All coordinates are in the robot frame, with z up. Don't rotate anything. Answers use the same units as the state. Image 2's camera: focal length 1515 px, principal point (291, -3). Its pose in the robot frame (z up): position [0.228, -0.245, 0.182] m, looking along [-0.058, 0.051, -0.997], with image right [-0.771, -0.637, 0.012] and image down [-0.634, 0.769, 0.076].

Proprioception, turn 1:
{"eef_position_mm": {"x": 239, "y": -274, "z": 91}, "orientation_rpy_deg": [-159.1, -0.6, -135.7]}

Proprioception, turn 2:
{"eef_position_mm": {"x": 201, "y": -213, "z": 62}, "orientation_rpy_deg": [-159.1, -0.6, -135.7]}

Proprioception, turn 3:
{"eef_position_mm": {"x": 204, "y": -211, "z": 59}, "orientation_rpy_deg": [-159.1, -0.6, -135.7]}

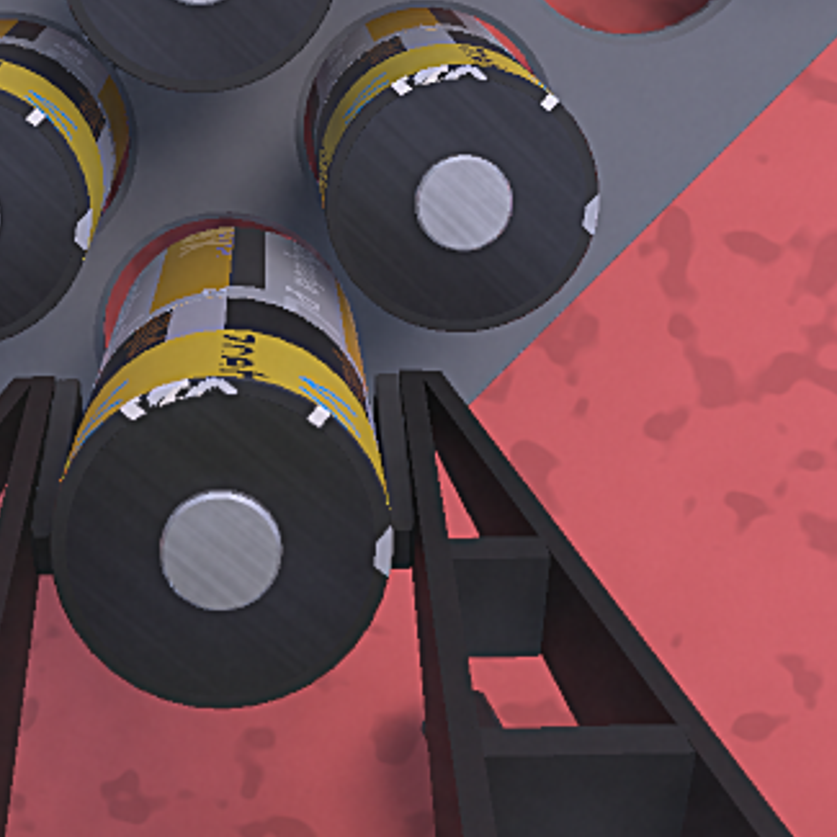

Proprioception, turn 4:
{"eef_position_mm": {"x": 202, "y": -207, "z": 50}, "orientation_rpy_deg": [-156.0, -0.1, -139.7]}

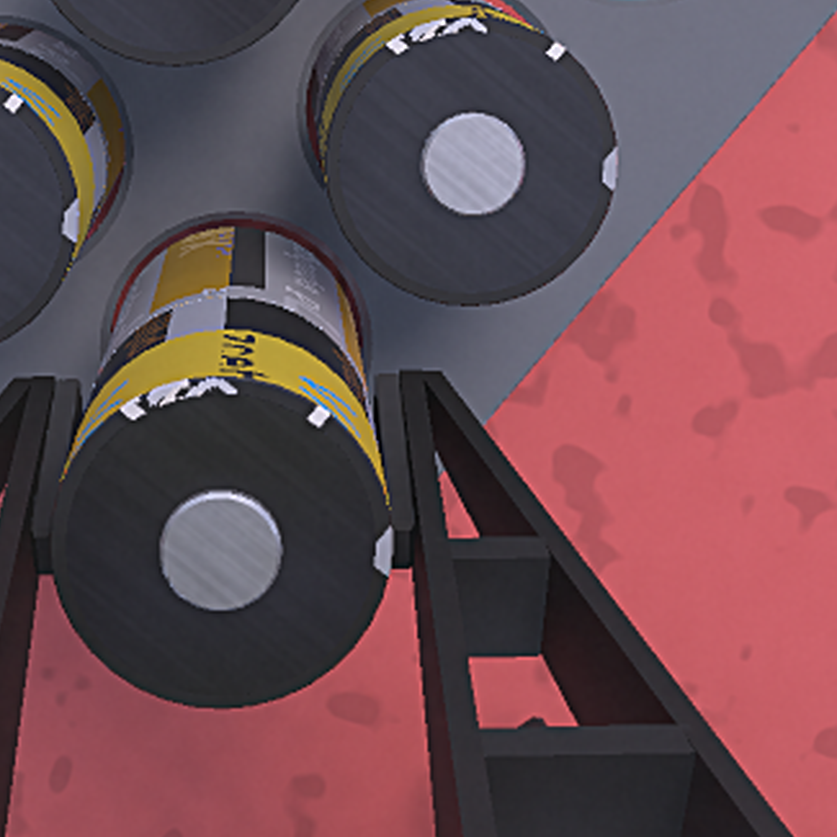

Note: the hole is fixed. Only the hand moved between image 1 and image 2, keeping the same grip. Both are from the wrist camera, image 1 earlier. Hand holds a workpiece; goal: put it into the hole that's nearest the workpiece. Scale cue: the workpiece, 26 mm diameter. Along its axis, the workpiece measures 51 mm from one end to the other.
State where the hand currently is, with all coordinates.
{"x": 202, "y": -207, "z": 50}

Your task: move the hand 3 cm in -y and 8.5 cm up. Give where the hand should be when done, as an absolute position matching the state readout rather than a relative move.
{"x": 202, "y": -237, "z": 135}
